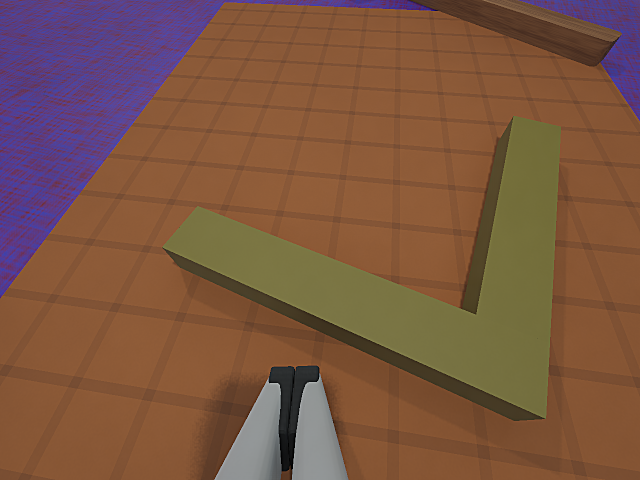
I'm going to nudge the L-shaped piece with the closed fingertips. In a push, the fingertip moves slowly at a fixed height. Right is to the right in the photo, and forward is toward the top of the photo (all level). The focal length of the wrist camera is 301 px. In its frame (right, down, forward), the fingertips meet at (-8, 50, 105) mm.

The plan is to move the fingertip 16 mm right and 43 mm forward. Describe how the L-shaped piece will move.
It slides, and turns clockwise by about 10° (seen from above).
